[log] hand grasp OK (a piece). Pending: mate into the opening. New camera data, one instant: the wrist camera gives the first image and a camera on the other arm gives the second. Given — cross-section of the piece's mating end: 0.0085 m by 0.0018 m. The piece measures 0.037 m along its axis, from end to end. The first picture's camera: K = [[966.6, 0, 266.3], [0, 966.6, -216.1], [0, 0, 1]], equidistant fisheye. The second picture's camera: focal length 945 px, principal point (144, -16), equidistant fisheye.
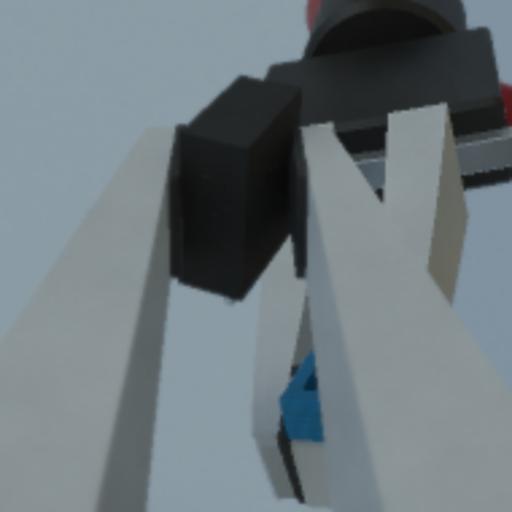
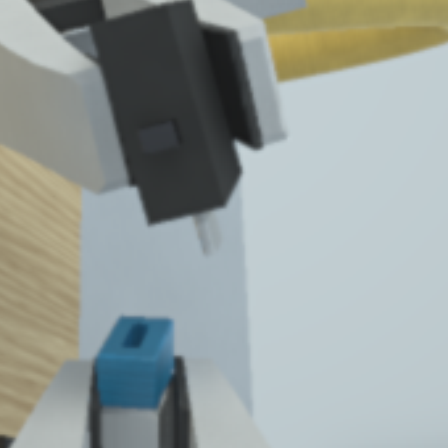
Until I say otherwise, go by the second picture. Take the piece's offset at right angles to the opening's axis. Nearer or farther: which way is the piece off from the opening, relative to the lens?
Nearer
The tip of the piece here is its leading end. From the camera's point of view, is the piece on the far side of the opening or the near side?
The near side
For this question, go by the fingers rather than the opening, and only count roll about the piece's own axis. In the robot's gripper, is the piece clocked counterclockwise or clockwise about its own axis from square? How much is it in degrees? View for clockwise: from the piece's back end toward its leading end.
Clockwise, 23°
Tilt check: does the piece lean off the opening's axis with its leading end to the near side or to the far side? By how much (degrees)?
Near side, 6°
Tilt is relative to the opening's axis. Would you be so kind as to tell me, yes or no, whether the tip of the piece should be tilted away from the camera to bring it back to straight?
Yes
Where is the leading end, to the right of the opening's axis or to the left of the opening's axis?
Right
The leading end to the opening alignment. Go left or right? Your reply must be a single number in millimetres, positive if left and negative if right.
12
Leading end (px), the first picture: (237, 292)
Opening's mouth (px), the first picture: (318, 375)
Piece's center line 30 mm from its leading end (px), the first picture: (242, 147)
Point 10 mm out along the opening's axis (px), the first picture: (308, 329)
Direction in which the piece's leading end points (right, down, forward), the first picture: [-0.04, 0.99, 0.13]
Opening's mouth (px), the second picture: (136, 335)
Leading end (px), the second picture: (214, 247)
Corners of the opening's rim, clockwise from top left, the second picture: (133, 322), (151, 324), (139, 348), (120, 347)
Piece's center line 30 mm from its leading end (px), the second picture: (157, 56)
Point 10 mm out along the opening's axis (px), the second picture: (134, 277)
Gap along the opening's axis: 16 mm
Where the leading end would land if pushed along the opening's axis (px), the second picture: (214, 344)
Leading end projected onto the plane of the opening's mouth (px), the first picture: (256, 365)
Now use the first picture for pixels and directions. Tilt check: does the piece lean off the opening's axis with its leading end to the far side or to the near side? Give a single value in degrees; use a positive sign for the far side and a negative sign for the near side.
10
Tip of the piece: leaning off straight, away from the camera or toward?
Away
